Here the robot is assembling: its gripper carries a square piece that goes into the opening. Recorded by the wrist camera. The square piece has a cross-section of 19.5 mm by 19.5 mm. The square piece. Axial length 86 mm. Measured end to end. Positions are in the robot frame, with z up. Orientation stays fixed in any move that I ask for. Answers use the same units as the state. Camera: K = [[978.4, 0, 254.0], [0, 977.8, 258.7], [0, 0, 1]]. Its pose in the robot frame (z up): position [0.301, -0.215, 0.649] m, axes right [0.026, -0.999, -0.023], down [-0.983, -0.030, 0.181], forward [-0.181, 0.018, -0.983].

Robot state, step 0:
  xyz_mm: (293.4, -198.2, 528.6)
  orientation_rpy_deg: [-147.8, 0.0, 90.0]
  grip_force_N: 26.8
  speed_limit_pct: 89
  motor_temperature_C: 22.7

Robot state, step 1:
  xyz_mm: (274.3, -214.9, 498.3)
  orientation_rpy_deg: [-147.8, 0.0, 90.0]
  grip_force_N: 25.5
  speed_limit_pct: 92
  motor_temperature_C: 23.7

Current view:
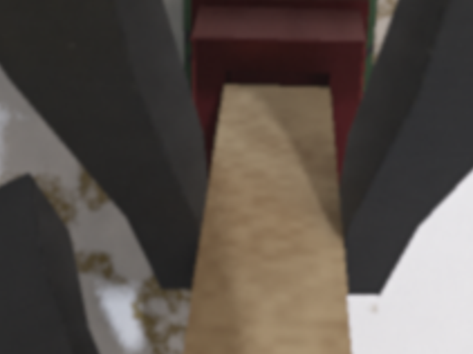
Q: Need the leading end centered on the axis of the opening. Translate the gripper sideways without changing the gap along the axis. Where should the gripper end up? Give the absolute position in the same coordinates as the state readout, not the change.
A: (274.1, -215.0, 498.2)
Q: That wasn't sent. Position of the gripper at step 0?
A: (293.4, -198.2, 528.6)
